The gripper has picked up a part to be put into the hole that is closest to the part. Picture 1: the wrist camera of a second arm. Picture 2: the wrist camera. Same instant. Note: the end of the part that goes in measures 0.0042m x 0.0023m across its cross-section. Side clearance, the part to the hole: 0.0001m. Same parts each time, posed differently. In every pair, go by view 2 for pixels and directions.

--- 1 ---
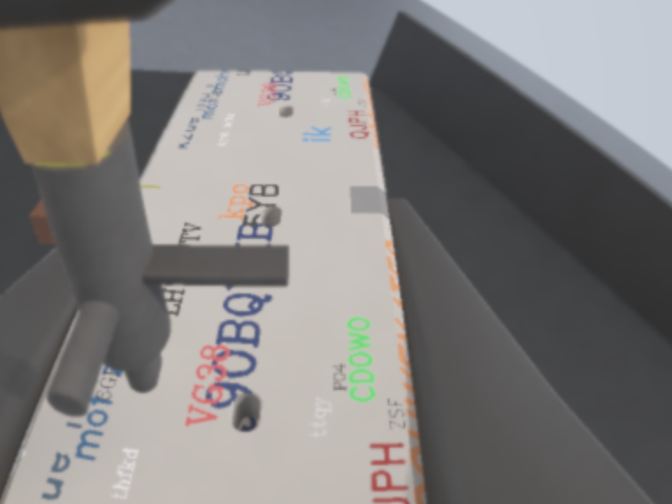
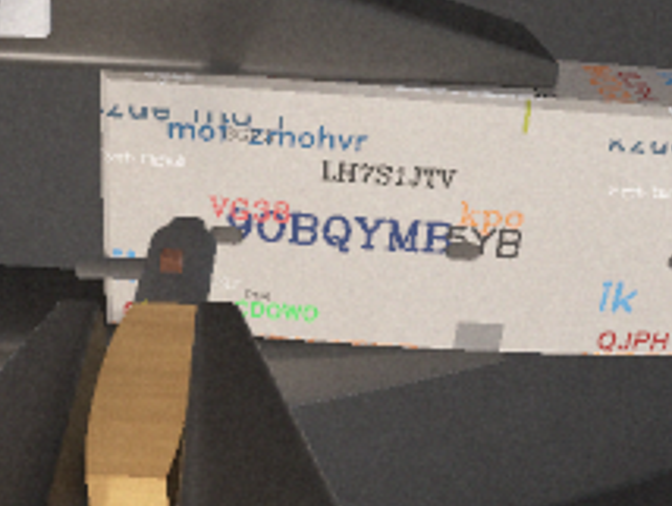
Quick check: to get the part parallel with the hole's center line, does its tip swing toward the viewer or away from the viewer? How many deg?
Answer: toward, 2°

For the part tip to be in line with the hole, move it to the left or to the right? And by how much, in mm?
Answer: right, 4.6 mm

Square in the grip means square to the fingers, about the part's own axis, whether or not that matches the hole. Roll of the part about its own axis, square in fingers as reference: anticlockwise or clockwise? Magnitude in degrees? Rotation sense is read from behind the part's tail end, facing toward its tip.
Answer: 0°

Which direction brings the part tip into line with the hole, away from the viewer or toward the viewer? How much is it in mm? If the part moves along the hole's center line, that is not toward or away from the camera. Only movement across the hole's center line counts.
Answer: away, 5.7 mm

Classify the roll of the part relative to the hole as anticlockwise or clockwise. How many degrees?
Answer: anticlockwise, 2°
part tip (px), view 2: (188, 225)
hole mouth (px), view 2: (225, 235)
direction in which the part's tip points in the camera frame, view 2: [0.03, -0.34, 0.94]

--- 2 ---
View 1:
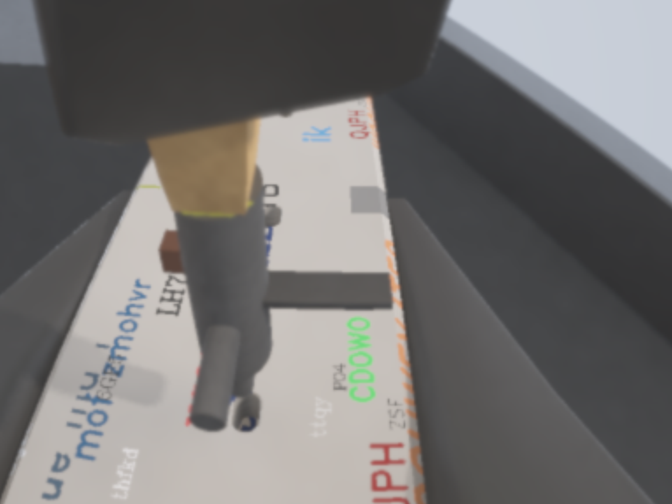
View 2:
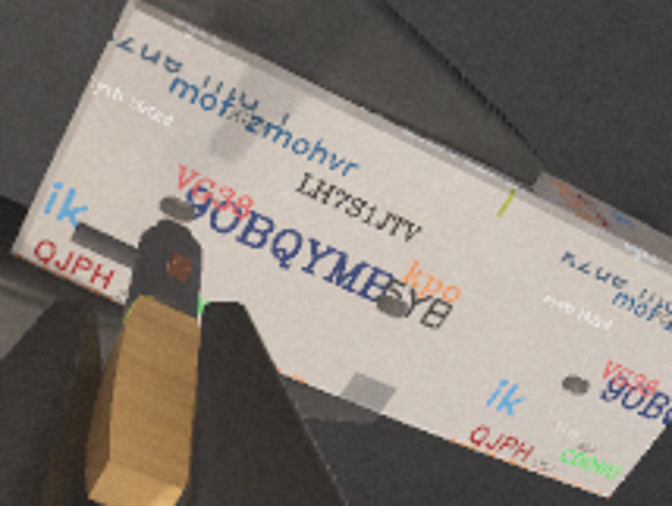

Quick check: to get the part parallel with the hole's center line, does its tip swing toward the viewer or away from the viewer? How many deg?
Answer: 0°

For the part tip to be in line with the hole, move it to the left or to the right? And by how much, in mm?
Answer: 0.0 mm

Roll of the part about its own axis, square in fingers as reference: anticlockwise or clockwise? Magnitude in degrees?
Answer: clockwise, 27°

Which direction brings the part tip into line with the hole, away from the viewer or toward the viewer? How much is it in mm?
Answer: toward, 0.1 mm

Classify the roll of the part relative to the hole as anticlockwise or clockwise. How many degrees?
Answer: 0°
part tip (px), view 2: (174, 230)
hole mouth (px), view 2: (177, 209)
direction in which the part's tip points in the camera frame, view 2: [-0.02, -0.32, 0.95]

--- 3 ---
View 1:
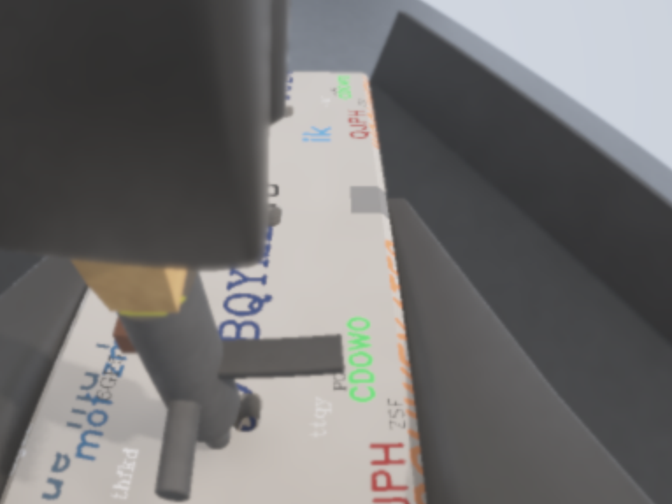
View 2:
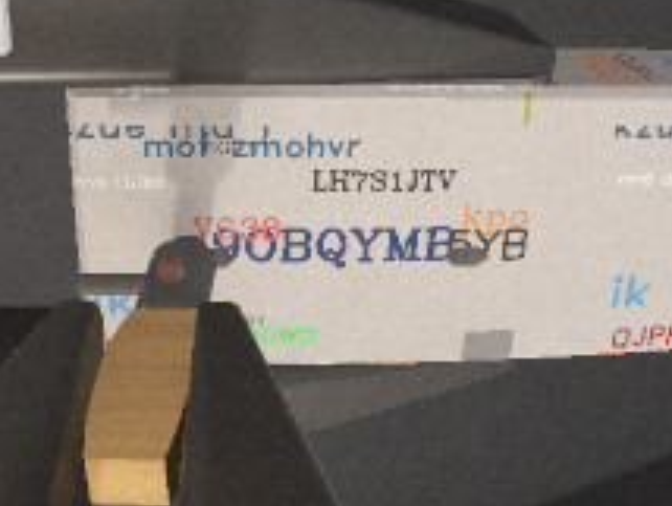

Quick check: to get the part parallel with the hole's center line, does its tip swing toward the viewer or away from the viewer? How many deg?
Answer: toward, 5°

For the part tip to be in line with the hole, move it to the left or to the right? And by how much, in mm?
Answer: right, 2.9 mm

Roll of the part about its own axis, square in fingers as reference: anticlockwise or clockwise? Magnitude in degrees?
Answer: anticlockwise, 2°

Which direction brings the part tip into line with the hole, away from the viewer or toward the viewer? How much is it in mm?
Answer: away, 1.8 mm

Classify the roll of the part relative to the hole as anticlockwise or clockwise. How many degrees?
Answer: anticlockwise, 3°
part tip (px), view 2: (188, 245)
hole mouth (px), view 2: (212, 258)
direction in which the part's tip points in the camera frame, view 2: [0.03, -0.26, 0.97]

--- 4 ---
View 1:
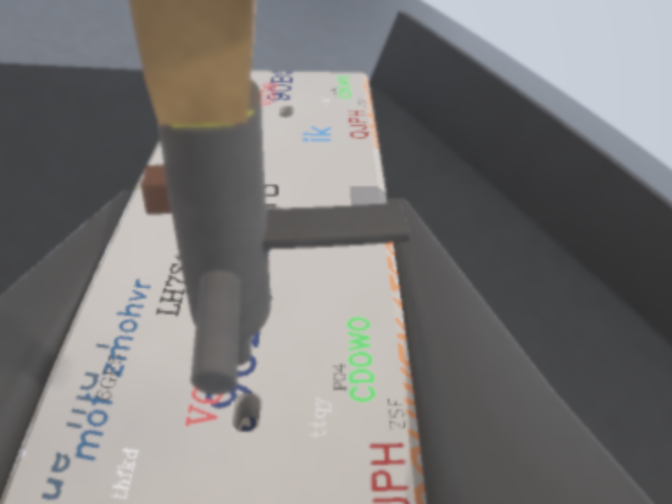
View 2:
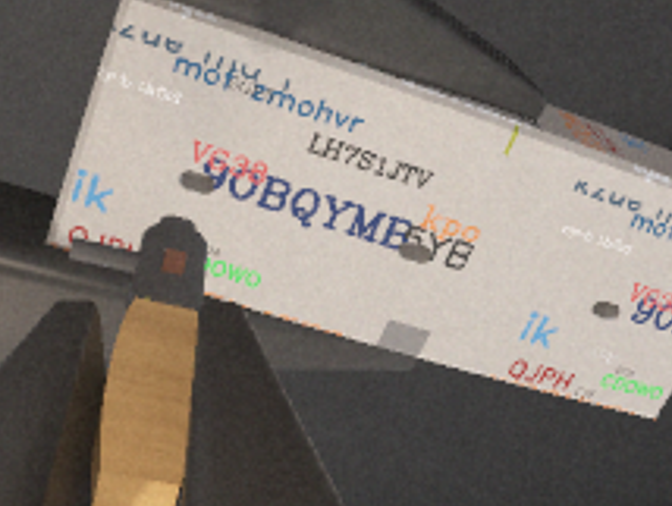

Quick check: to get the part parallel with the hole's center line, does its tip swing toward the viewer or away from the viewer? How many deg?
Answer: 0°

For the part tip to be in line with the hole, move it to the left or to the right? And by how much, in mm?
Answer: right, 1.5 mm

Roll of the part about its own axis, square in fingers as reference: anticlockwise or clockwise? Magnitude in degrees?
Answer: clockwise, 14°

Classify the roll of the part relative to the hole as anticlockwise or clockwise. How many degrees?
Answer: anticlockwise, 6°
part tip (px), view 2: (177, 225)
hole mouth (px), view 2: (196, 182)
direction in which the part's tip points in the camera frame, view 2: [-0.01, -0.34, 0.94]

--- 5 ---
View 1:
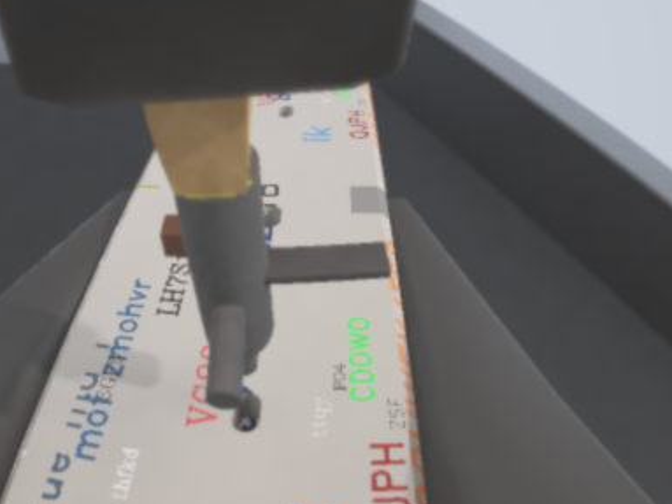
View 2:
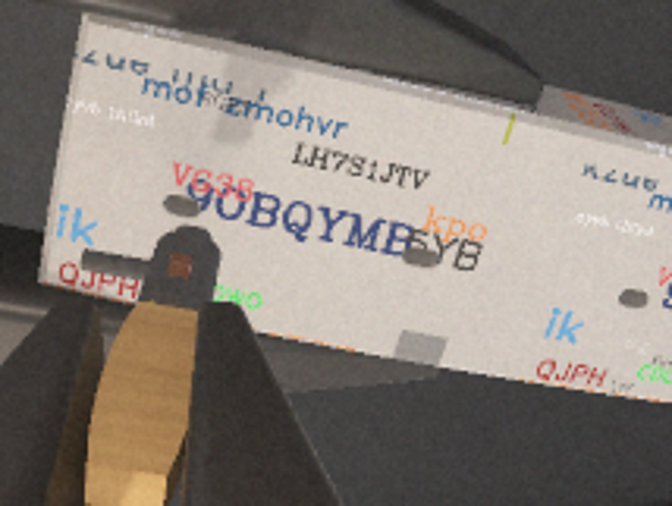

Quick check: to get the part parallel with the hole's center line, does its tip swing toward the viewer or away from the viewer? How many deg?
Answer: toward, 1°

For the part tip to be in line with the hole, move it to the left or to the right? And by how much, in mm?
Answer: left, 1.9 mm

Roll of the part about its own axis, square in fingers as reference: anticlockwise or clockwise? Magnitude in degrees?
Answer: clockwise, 9°

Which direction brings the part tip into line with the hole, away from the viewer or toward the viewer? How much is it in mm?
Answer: toward, 0.3 mm

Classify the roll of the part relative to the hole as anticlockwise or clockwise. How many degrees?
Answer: anticlockwise, 5°
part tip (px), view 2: (193, 234)
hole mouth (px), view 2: (182, 206)
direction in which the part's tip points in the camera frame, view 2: [0.04, -0.30, 0.95]

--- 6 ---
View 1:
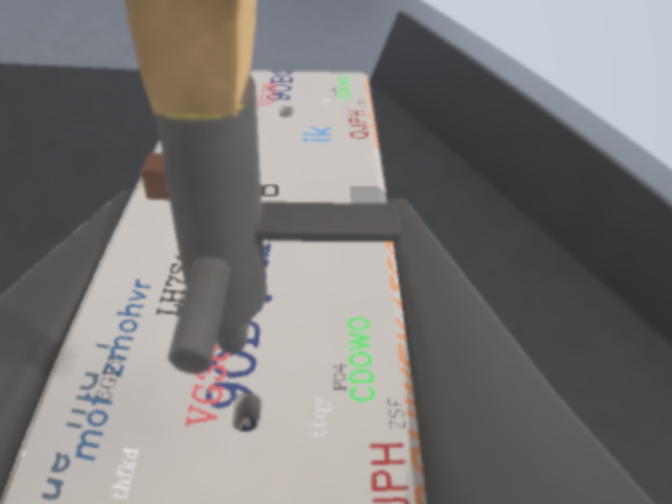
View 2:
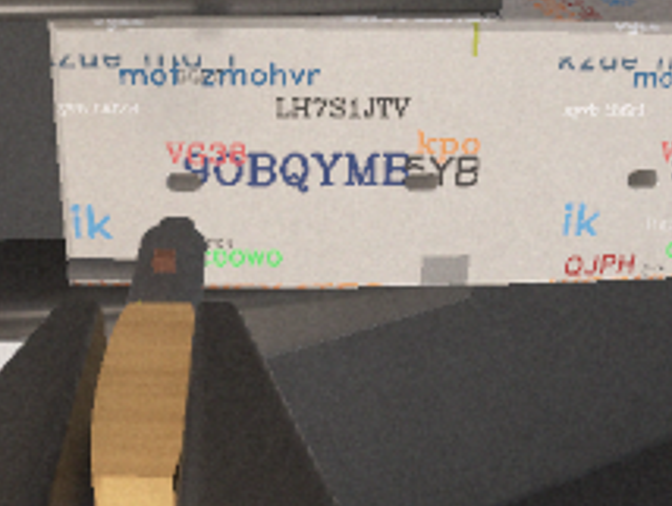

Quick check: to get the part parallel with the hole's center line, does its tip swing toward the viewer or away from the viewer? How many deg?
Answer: 0°

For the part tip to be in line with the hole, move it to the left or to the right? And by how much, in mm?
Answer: 0.0 mm

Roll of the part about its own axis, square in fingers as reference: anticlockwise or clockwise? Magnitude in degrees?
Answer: 0°

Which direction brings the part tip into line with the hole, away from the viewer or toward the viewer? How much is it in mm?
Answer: 0.0 mm

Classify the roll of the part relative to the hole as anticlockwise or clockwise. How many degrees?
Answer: 0°
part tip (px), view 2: (176, 225)
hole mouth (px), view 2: (183, 182)
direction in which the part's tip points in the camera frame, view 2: [-0.01, -0.34, 0.94]
